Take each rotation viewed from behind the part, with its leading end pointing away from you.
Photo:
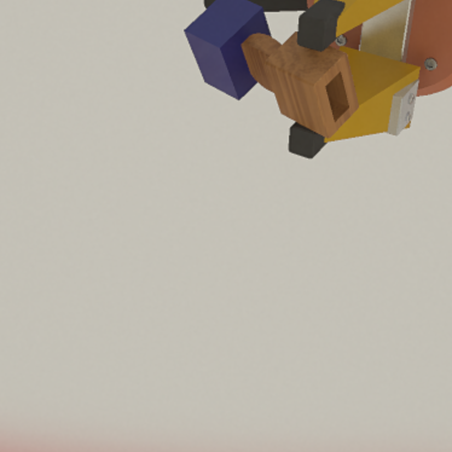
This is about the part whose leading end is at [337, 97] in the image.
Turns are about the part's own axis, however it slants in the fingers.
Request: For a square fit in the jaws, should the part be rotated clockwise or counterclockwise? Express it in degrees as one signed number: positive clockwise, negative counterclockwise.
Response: -23.6
